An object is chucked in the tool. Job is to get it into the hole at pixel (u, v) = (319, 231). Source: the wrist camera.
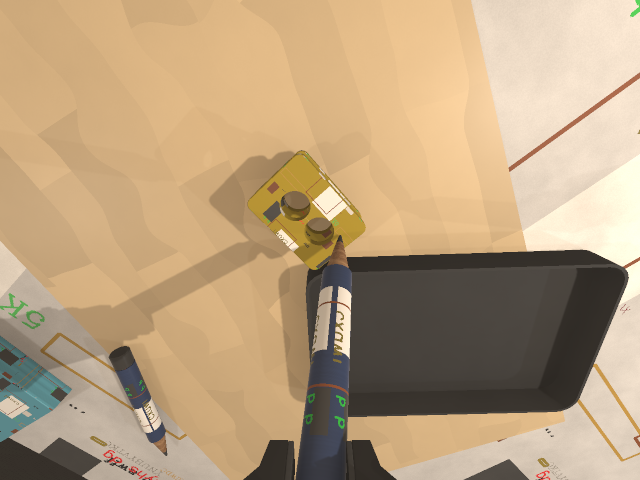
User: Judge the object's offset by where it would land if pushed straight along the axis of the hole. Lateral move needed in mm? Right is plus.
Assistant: -13.3 mm
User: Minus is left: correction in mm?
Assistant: -13.3 mm
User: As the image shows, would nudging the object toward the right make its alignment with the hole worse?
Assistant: Yes
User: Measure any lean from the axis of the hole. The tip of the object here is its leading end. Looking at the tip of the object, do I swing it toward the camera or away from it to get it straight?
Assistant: Away
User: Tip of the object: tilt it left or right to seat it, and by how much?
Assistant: Left by 8°
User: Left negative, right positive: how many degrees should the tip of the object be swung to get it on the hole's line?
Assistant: -8°
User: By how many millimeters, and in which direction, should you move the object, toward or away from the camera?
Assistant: 3.7 mm toward the camera
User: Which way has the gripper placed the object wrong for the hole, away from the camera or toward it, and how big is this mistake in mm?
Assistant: Away from the camera, 3.7 mm.
